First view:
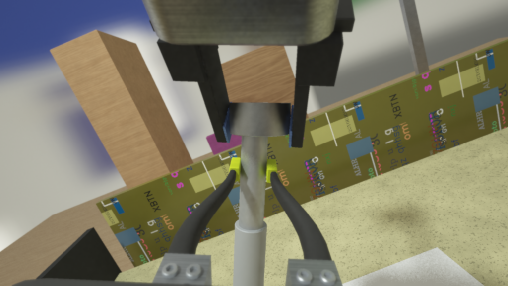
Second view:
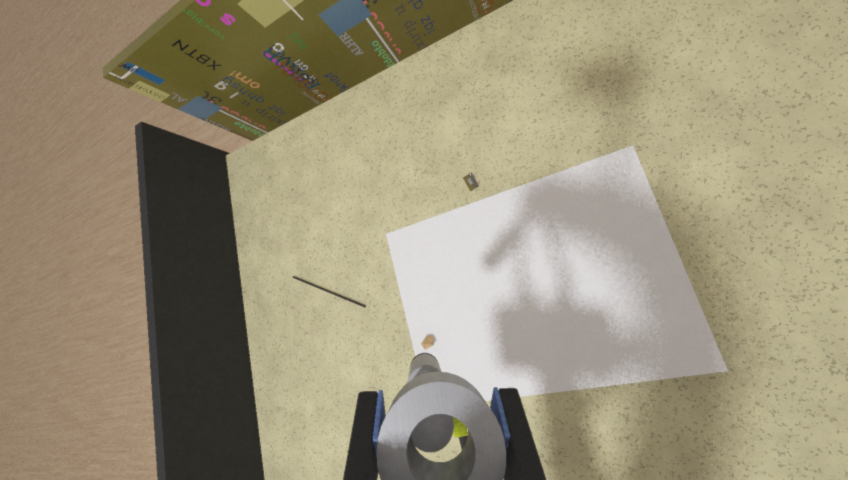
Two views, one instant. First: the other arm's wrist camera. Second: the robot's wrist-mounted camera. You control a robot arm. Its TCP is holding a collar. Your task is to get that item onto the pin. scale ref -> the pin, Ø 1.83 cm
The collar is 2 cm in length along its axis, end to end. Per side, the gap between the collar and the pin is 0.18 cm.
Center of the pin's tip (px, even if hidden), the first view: (255, 133)
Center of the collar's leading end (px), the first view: (259, 132)
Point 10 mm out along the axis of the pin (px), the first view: (255, 119)
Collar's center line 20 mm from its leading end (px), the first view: (260, 103)
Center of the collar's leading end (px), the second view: (439, 429)
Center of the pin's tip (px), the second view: (430, 425)
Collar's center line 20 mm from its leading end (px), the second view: (441, 451)
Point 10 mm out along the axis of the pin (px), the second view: (431, 435)
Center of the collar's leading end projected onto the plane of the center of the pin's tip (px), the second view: (439, 428)
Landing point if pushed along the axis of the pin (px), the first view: (259, 134)

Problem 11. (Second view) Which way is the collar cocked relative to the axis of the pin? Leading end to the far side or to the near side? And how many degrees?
Far side, 0.6°

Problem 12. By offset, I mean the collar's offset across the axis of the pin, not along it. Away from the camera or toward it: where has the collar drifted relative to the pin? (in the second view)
Away from it

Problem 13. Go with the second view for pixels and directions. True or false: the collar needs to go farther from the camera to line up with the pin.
False

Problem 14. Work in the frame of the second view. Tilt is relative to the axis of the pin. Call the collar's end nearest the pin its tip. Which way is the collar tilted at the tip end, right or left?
Right

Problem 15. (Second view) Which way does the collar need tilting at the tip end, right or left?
Left

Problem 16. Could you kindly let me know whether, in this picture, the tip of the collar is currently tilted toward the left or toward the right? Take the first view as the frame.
The tip is tilted toward the right.

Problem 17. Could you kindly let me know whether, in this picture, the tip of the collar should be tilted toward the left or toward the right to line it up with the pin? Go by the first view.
The tip should be tilted toward the left.
